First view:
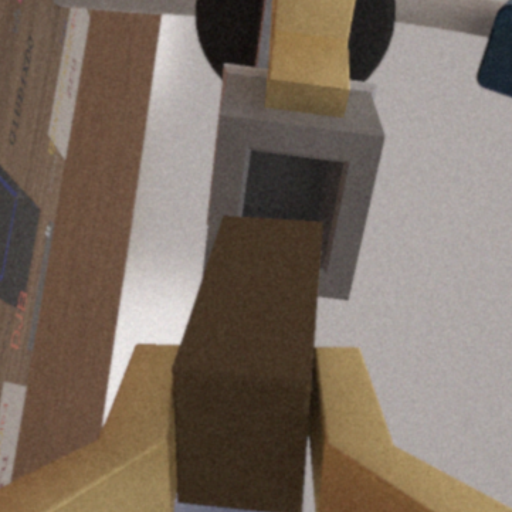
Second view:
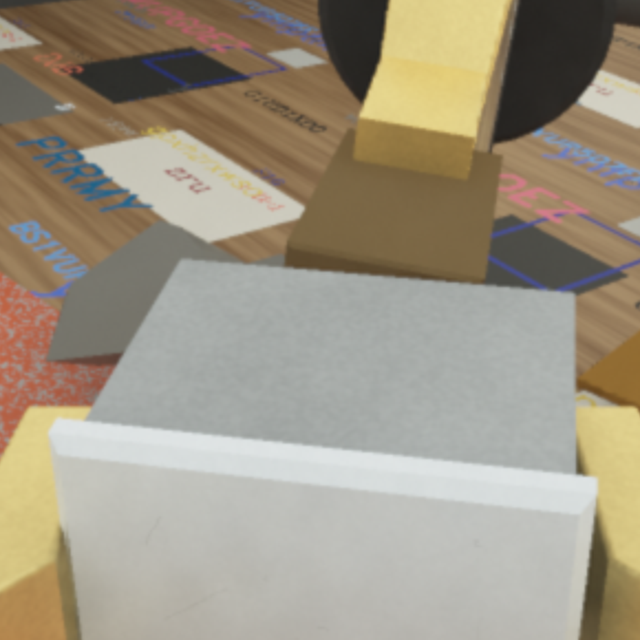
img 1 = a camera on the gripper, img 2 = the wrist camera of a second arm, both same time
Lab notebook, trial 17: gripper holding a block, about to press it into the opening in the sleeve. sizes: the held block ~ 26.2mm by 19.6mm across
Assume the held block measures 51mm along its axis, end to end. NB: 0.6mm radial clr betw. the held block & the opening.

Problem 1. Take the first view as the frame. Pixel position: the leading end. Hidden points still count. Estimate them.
[271, 275]
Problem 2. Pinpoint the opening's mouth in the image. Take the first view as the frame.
[288, 213]
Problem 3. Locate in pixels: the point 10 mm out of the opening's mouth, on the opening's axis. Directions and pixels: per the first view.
[288, 233]
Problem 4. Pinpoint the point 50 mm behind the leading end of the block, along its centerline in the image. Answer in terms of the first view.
[239, 445]
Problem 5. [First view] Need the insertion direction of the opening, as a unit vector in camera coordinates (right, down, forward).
[0.05, -0.47, 0.88]
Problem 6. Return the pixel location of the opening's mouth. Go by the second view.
[370, 413]
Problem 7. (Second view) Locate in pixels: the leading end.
[373, 327]
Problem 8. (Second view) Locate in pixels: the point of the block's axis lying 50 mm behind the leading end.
[416, 195]
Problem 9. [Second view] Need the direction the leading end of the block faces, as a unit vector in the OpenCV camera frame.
[-0.18, 0.38, -0.91]
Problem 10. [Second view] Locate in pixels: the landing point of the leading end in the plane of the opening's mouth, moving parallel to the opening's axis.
[344, 433]
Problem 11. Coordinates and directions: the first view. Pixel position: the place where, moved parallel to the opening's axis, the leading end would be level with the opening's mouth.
[272, 223]
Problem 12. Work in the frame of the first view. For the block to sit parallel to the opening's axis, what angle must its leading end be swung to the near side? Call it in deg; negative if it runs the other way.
1
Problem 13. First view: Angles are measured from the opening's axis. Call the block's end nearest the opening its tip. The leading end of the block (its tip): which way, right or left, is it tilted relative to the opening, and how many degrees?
Right, 5°
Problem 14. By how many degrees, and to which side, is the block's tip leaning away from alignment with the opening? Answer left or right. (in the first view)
5 degrees, right
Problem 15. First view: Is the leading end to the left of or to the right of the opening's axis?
Left
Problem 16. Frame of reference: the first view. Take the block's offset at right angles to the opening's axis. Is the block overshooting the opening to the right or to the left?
left
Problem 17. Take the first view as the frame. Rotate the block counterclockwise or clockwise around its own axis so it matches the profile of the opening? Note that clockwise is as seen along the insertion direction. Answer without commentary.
Clockwise
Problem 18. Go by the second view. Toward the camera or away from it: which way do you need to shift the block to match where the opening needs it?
Toward
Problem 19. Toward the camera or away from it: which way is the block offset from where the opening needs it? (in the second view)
Away
